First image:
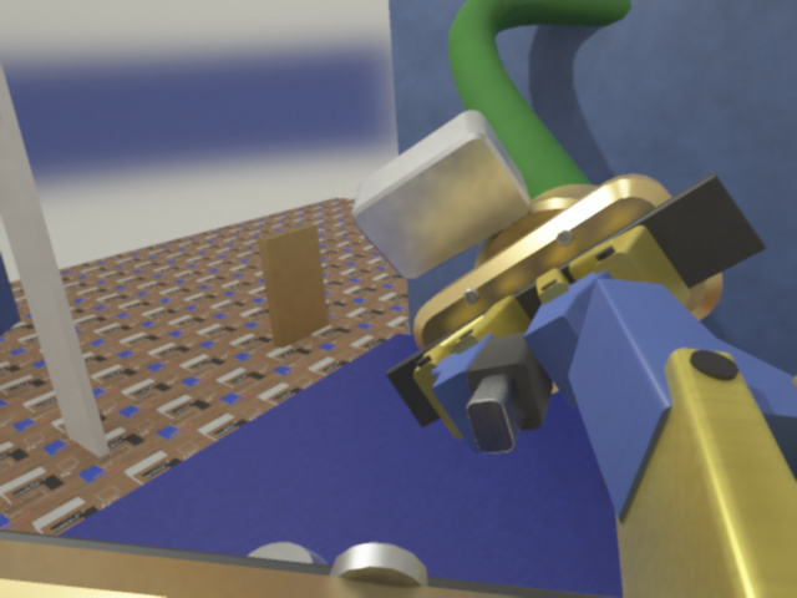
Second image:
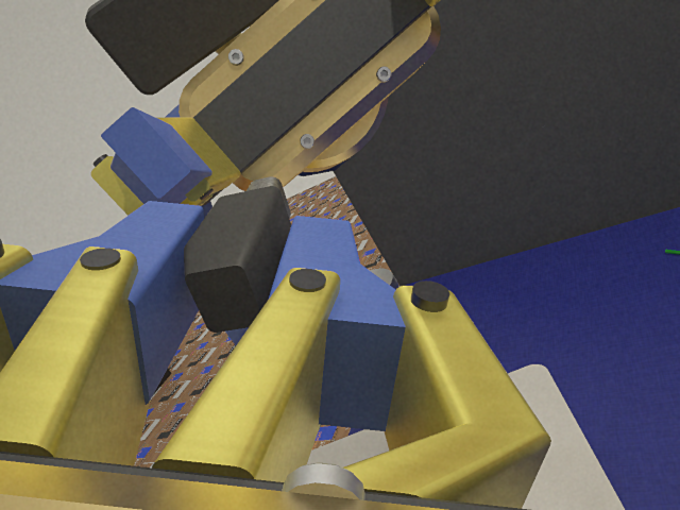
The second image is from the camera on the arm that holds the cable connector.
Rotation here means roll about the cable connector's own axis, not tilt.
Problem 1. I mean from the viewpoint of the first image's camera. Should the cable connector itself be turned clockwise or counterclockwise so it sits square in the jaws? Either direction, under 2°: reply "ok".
counterclockwise
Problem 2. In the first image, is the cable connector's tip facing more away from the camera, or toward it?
toward
